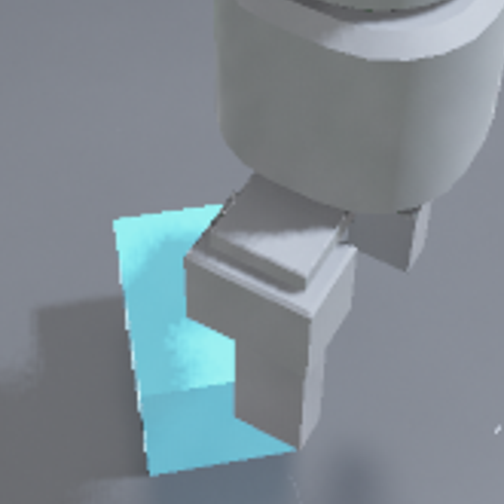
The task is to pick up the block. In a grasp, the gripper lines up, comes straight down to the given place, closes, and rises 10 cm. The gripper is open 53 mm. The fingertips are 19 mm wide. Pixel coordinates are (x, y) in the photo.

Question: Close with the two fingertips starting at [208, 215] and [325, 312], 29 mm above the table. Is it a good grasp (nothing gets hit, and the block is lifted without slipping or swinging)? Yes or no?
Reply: No
